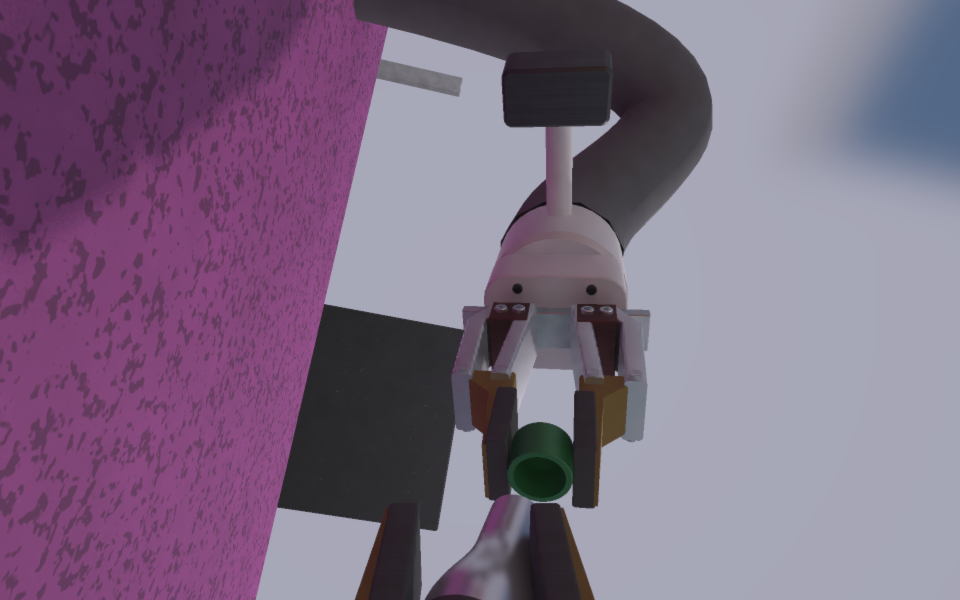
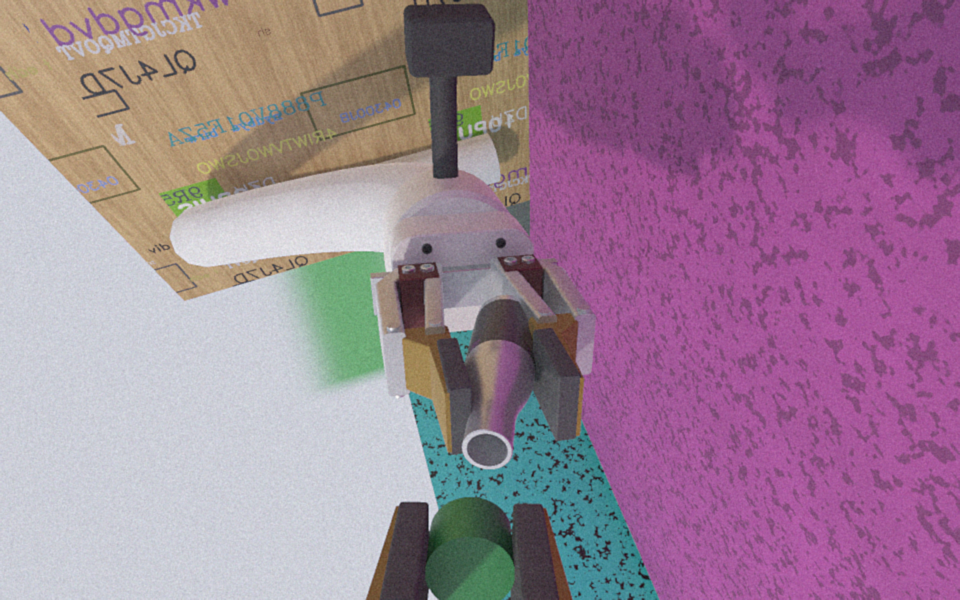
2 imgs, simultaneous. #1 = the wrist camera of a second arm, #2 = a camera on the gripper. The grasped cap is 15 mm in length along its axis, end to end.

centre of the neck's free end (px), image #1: [516, 517]
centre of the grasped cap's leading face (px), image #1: [539, 477]
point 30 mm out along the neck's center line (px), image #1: [537, 458]
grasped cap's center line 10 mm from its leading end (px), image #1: [541, 456]
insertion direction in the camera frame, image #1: [-0.29, 0.27, -0.92]
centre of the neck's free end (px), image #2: [487, 450]
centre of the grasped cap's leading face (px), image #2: [470, 530]
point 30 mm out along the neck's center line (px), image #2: [474, 533]
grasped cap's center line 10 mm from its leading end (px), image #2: [470, 559]
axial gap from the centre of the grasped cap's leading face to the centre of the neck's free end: 25.8 mm
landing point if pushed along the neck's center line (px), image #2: [482, 460]
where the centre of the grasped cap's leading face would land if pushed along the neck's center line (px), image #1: [522, 531]
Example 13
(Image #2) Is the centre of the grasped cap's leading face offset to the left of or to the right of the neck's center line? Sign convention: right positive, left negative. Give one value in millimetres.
-1.0
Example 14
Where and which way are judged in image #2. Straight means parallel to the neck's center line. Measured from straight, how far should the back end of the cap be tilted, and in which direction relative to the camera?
10.1°, away from the camera
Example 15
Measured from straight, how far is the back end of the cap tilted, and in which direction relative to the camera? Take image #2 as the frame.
10.1°, toward the camera
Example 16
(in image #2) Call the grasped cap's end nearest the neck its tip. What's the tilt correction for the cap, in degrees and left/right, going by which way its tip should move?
5.7° right
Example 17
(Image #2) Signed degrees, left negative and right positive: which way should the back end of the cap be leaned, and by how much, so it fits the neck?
-5.7°
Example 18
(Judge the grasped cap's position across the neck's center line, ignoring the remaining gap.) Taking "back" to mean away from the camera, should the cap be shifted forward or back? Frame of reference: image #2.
forward
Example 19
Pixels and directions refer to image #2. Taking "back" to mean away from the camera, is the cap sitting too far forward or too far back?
too far back
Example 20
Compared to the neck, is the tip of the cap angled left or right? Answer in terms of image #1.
Right.
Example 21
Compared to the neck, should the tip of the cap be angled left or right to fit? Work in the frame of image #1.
Left.
